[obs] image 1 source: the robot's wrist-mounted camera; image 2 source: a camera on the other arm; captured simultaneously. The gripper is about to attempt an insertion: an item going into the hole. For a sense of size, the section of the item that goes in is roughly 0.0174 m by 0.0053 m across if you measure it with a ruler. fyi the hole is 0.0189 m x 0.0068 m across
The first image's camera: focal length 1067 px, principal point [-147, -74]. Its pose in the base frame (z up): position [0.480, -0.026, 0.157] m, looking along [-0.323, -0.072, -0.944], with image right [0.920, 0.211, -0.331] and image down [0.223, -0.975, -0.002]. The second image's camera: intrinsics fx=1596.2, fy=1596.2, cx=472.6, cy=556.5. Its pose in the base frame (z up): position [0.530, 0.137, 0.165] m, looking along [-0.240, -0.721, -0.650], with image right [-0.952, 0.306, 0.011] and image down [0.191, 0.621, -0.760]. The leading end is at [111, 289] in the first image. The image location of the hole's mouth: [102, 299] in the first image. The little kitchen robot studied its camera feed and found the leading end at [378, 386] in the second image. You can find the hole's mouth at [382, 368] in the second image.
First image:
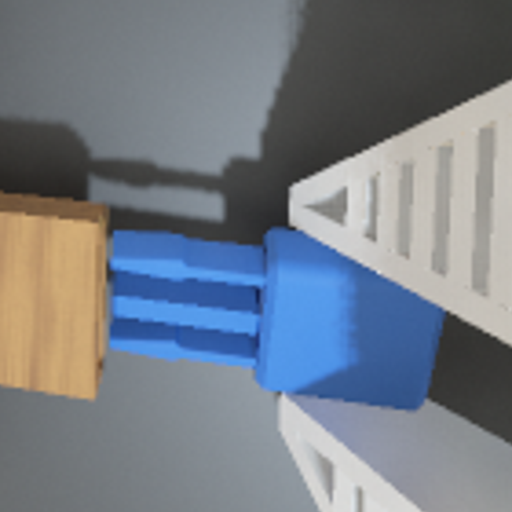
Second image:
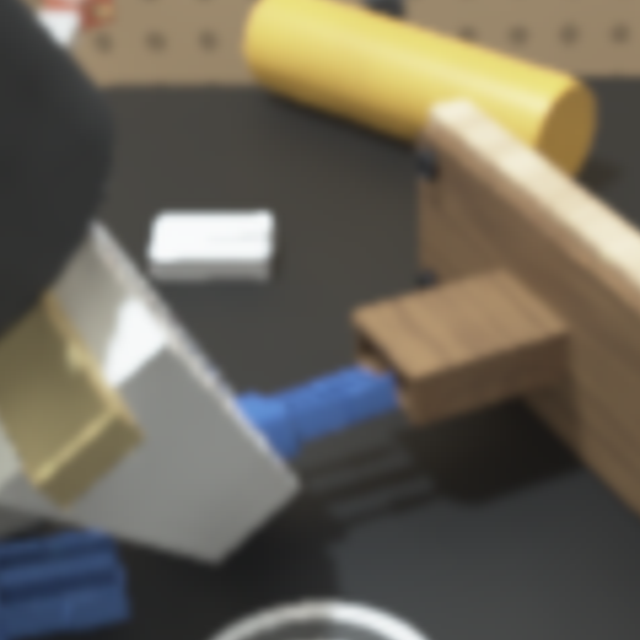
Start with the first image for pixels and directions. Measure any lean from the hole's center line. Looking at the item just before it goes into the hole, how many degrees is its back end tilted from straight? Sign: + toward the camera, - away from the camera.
-4°

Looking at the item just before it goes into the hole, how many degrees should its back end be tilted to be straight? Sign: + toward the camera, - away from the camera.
+4°
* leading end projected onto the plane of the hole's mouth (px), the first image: [104, 288]

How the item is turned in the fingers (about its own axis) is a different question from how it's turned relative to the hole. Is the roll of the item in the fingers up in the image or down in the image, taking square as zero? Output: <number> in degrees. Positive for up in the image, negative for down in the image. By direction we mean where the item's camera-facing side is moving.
-27
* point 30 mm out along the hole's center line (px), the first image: [363, 334]

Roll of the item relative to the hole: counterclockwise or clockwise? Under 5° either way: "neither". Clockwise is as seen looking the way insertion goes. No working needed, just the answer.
counterclockwise
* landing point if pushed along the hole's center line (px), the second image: [383, 385]
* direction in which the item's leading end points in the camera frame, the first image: [-0.96, -0.04, 0.26]
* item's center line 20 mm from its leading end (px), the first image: [277, 310]

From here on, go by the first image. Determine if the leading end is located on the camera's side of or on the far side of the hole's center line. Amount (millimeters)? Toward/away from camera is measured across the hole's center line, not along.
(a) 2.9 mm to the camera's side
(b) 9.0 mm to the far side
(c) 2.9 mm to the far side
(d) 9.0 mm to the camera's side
c
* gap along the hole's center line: 0.9 mm

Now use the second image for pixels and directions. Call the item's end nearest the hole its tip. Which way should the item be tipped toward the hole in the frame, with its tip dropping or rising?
dropping
